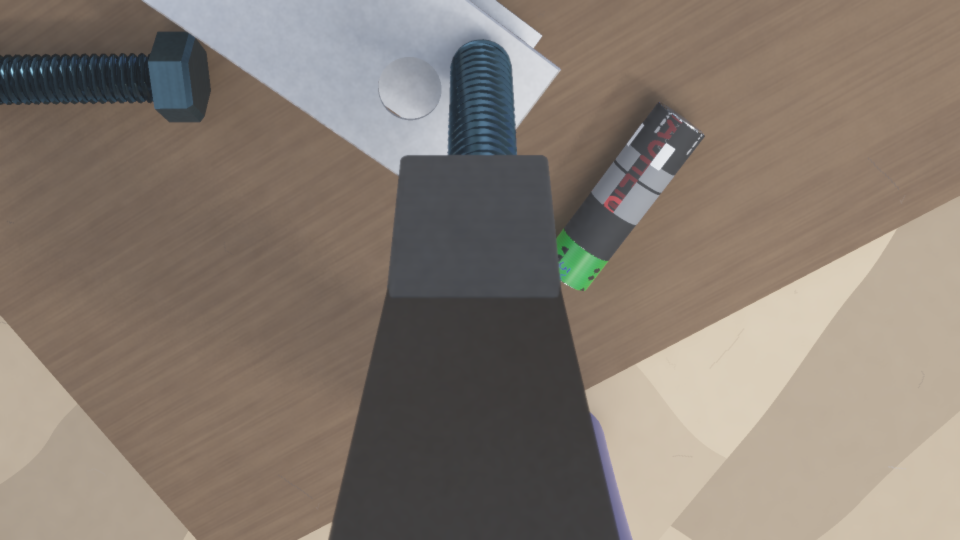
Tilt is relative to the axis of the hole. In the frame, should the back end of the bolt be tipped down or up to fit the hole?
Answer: up
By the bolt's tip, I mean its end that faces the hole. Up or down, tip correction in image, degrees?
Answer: Down 20°
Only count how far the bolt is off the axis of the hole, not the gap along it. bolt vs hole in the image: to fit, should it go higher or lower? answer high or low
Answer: low
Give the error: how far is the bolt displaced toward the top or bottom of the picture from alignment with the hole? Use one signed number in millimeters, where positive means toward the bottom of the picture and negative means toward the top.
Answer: -5 mm
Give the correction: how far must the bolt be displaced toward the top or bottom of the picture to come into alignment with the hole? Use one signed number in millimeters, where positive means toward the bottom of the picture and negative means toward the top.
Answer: +5 mm
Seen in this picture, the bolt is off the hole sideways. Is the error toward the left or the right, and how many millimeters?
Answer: Toward the right, 14 mm
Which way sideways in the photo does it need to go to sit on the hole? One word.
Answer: left
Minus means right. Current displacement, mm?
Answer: -14 mm
